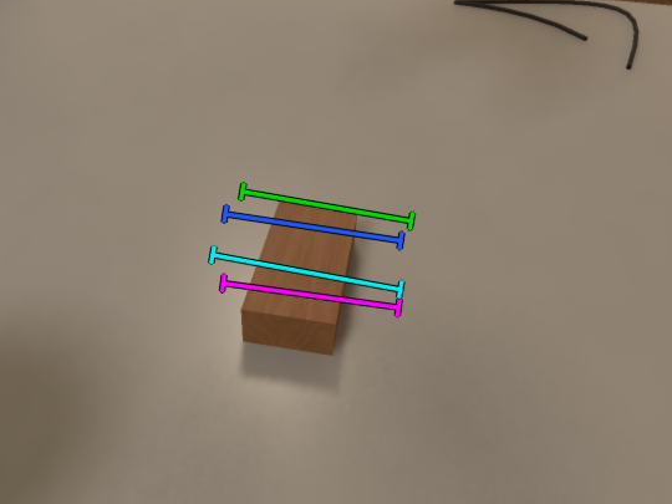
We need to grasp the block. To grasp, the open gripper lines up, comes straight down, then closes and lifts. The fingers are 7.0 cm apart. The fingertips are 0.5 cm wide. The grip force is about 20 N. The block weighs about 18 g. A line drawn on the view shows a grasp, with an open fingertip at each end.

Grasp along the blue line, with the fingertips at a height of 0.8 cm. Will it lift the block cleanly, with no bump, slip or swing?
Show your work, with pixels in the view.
Open fingertips: (225, 214) and (400, 240)
Way in: clear.
The fingers overlap it by 0.8 cm from their tips.
Width at the pads: 3.0 cm
Once gripped, the pads press on it head-on.
Weight: about 18 g
Center of mass: (304, 270), 2.5 cm horizontally from the middle of where it's gripped
The pads can hold that.
Answer: Yes
